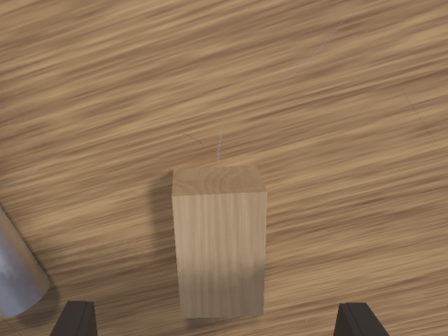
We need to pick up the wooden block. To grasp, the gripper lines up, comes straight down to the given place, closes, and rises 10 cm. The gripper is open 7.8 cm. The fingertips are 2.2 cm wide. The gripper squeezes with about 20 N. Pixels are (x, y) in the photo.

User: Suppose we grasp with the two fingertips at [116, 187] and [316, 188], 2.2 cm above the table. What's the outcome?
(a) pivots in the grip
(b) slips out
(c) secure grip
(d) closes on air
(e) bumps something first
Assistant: c
